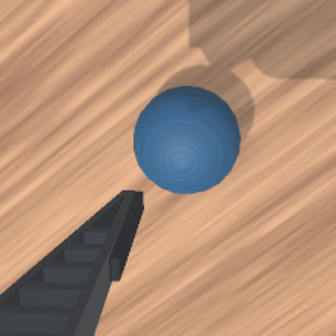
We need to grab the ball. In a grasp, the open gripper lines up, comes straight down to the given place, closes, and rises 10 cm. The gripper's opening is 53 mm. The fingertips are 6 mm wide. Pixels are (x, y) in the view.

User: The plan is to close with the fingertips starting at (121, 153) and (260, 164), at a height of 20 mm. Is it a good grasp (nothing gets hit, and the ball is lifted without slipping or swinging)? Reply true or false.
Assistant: true
